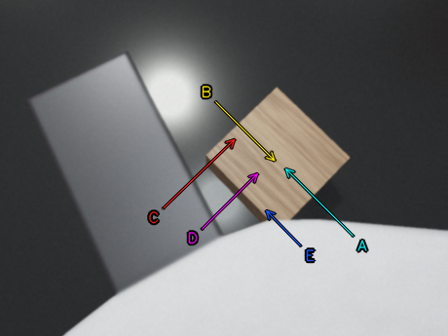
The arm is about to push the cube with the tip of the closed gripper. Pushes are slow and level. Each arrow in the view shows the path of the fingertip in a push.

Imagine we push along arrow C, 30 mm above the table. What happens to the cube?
It slides, and turns clockwise by about 35° (seen from above).
